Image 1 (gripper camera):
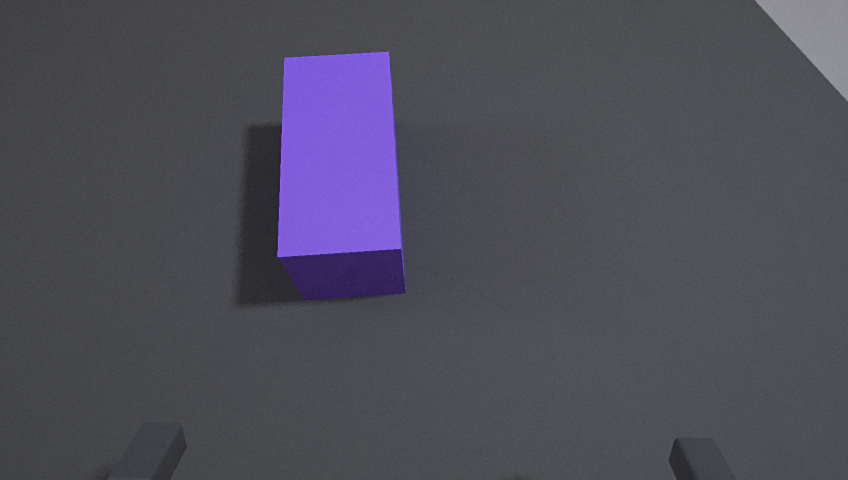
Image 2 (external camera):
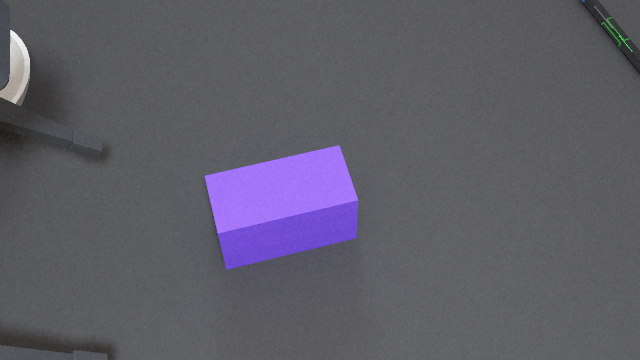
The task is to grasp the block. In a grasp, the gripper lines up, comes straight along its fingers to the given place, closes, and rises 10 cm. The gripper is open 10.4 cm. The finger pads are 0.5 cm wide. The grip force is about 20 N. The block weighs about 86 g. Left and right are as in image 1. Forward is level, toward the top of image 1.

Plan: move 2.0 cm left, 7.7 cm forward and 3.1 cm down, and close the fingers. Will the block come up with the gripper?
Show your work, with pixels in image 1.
Open fingertips: (203, 188) and (527, 196)
Their height above the table: 2.6 cm
Way in: clear.
The fingers overlap it by 2.4 cm from their tips.
Width at the pads: 3.6 cm
Once gripped, the pads press on it about 5° from head-on.
Weight: about 86 g
Center of mass: (346, 178)
The pads can hold that.
Answer: Yes.

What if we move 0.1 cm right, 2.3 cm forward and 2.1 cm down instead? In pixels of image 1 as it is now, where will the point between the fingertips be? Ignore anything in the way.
(429, 355)

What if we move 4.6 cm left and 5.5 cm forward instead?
(243, 212)

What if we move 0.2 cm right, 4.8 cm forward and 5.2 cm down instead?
(432, 299)

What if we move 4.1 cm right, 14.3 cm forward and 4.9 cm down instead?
(528, 70)
